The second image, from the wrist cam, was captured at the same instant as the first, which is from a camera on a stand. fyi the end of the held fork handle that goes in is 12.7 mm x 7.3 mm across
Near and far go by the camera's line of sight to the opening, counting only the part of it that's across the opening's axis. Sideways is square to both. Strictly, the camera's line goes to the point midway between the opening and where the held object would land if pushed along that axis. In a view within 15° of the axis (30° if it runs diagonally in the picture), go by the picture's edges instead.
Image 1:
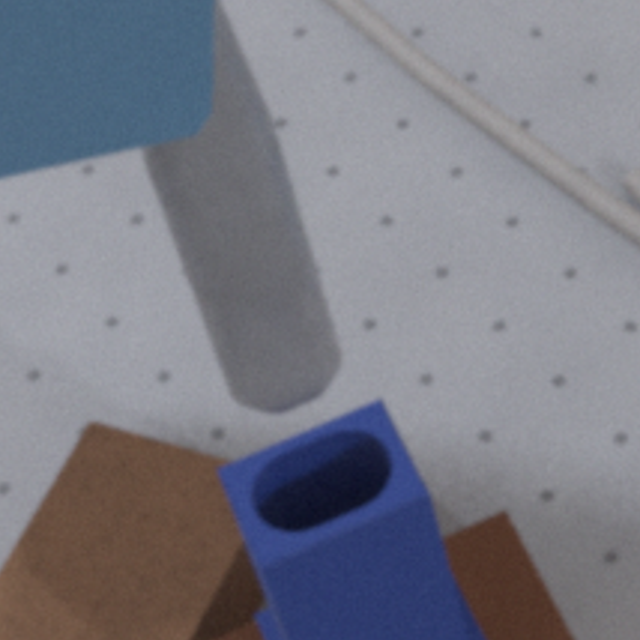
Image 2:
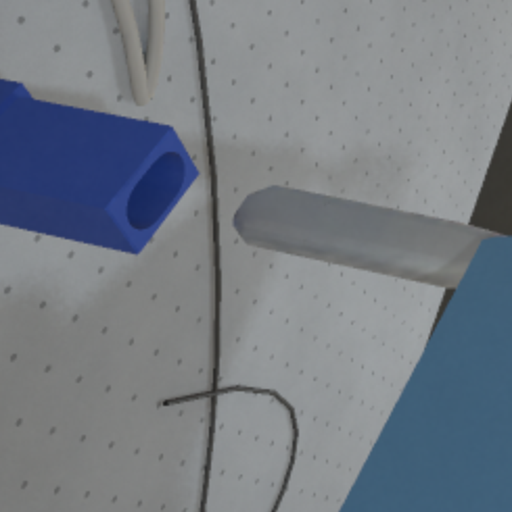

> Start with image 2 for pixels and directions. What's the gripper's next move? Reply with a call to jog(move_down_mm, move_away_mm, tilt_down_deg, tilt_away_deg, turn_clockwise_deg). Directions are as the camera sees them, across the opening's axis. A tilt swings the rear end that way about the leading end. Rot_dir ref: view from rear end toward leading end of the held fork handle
jog(-0.5, -0.6, 0, 0, 0)
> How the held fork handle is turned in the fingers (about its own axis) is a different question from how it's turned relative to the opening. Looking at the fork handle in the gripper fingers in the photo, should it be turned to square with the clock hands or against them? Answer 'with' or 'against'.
with
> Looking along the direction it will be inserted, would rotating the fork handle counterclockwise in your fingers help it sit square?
No
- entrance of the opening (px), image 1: (322, 480)
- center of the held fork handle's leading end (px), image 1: (292, 391)
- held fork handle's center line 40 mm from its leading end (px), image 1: (214, 156)
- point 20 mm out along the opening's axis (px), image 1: (290, 381)
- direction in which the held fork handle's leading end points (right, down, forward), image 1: [0.05, 0.63, 0.78]
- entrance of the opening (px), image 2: (156, 190)
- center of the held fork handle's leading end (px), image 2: (244, 211)
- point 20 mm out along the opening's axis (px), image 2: (247, 209)
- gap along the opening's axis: 19.2 mm
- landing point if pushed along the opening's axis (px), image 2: (157, 192)
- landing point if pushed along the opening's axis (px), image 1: (323, 485)
